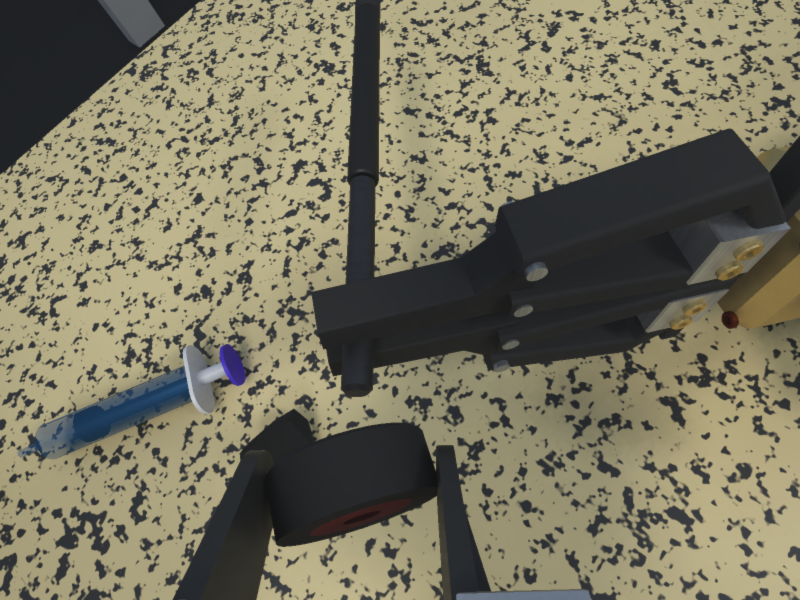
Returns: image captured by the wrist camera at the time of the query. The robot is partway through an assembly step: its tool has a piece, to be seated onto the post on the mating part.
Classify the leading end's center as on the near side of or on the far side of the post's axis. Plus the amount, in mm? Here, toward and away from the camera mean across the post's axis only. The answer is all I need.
Near side, 0.9 mm
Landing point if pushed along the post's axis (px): (348, 392)
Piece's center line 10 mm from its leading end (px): (358, 502)
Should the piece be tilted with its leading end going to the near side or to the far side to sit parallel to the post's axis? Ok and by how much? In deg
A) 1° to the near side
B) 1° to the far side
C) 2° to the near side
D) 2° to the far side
C
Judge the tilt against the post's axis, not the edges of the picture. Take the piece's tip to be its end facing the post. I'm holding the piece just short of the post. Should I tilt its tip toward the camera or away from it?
Toward the camera.
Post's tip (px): (356, 393)
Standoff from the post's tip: 13.5 mm
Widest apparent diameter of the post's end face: 23 px
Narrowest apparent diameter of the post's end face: 8 px
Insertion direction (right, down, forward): [-0.02, -0.87, 0.50]
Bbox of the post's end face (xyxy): [345, 389, 368, 397]
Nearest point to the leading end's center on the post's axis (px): (355, 454)
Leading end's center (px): (346, 453)
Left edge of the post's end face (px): (345, 393)
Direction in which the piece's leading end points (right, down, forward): [-0.30, -0.82, 0.48]
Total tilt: 16°
